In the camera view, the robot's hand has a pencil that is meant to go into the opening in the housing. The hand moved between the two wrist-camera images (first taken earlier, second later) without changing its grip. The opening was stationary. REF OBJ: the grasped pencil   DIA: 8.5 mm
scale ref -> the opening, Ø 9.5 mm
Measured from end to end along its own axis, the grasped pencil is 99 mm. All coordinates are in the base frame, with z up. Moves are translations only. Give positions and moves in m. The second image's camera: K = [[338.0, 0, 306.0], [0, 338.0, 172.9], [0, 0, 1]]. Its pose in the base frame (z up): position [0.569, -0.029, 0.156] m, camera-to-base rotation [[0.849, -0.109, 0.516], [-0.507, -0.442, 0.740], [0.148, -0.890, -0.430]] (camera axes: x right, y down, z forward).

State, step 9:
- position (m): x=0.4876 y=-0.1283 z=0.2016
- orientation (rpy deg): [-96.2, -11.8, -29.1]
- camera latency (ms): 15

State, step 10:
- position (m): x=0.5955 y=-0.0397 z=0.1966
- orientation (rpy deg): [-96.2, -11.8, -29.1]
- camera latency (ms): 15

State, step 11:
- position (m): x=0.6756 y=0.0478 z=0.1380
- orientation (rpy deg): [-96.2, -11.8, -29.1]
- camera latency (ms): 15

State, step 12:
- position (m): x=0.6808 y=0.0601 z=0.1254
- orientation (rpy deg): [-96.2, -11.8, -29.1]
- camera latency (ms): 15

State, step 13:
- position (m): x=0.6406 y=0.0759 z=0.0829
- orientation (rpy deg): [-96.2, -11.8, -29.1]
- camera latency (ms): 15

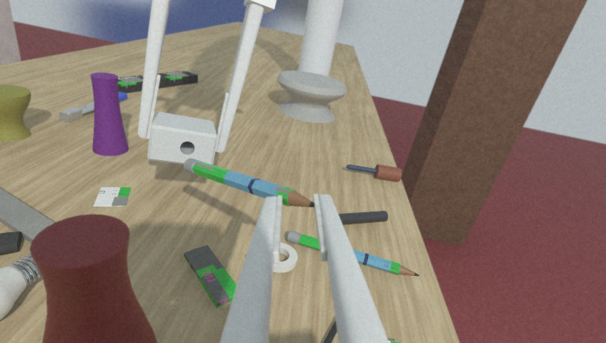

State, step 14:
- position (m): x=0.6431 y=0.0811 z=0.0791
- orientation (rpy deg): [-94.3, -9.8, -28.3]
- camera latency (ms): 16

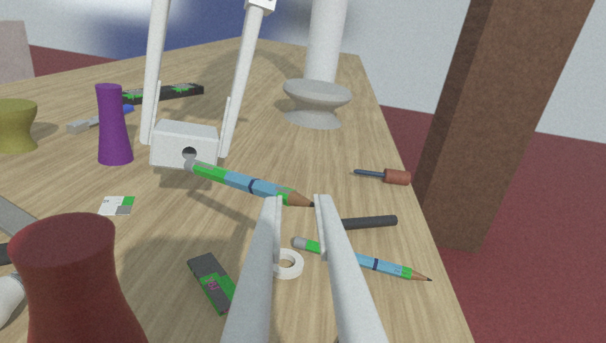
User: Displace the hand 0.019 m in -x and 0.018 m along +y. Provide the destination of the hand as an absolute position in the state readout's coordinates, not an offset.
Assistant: x=0.6241 y=0.0991 z=0.0791
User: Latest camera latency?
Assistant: 16 ms
